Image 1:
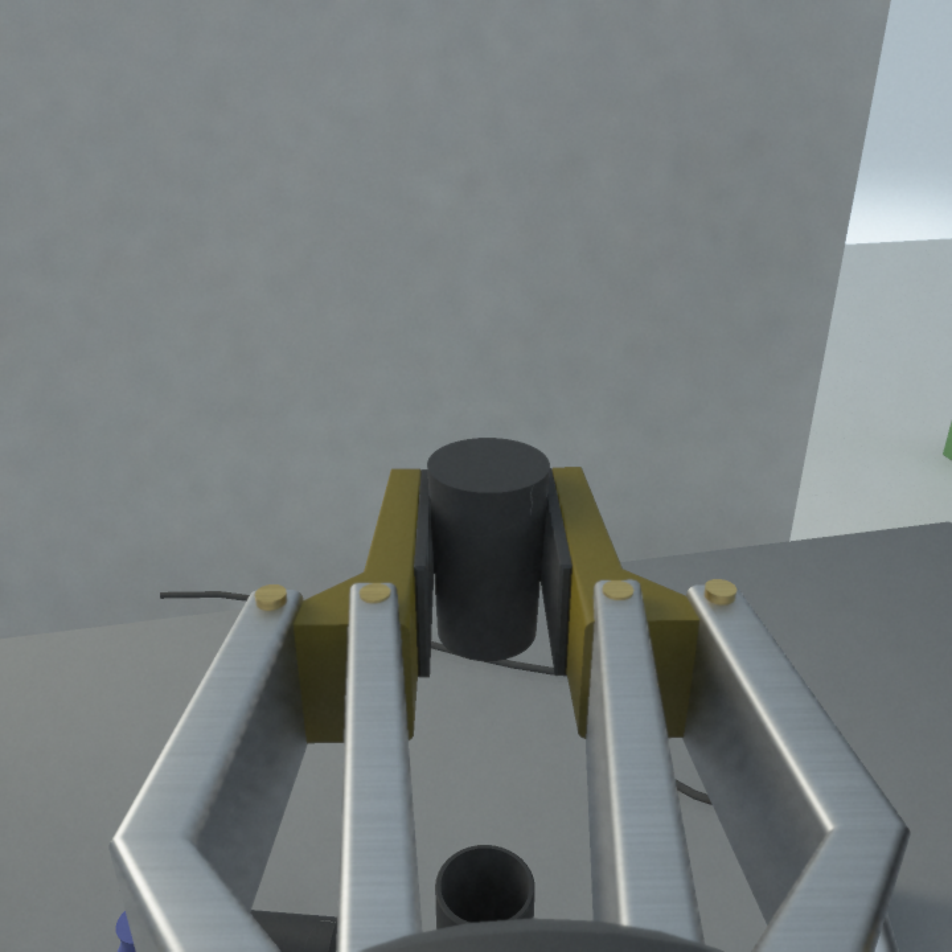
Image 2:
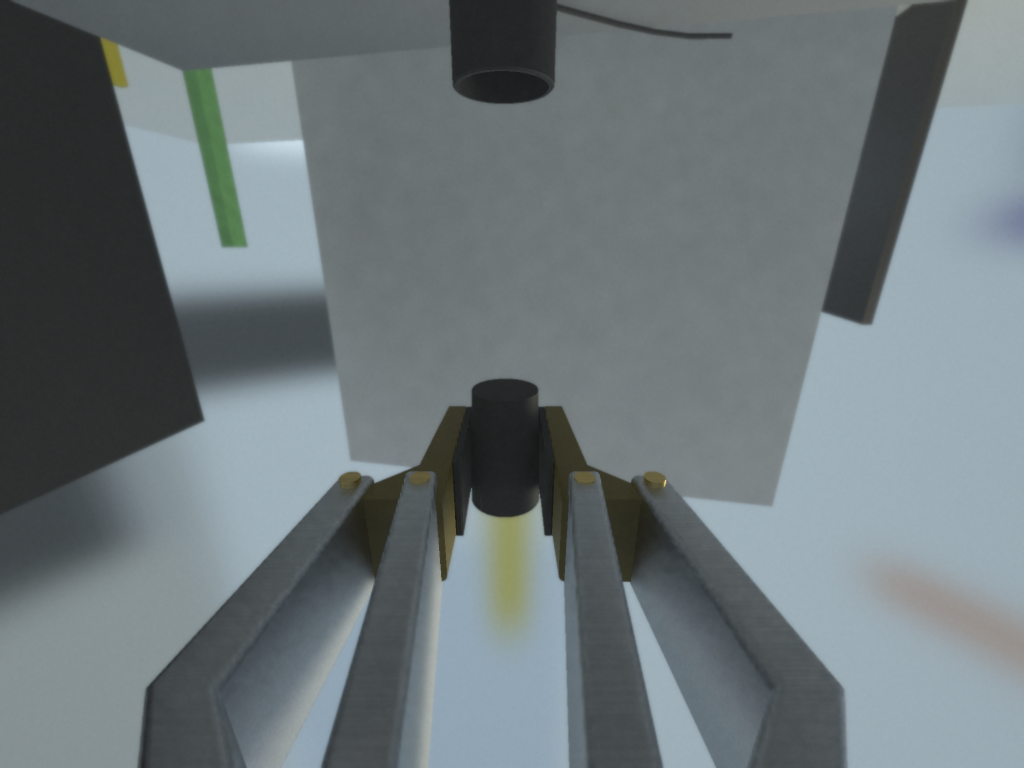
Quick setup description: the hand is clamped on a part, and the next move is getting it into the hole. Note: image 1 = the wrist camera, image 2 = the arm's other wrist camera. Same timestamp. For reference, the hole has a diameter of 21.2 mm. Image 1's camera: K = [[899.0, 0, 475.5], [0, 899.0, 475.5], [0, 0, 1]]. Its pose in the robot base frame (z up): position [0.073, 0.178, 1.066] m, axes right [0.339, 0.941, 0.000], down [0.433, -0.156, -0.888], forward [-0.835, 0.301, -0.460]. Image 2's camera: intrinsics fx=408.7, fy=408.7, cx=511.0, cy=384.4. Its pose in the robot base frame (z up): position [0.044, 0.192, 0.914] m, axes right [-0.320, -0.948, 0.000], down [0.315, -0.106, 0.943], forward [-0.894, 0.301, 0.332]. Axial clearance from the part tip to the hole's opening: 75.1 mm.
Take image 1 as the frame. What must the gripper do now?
It's lined up and straight, so push it straight in.
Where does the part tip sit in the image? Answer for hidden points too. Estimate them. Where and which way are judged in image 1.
(486, 629)
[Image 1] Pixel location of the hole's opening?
(485, 884)
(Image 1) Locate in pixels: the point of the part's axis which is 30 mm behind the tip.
(488, 498)
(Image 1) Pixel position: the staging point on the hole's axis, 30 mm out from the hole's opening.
(485, 793)
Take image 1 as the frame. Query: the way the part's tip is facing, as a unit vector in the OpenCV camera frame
[0.00, 0.89, 0.46]
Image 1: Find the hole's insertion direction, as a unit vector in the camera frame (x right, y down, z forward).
[0.00, 0.89, 0.46]
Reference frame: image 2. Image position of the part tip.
(505, 389)
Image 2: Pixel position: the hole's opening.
(503, 88)
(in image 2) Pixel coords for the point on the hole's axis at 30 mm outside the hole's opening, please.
(504, 225)
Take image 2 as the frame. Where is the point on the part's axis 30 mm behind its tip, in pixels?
(505, 476)
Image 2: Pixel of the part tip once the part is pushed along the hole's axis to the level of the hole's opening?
(503, 88)
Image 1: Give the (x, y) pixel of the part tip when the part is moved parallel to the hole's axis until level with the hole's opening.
(485, 884)
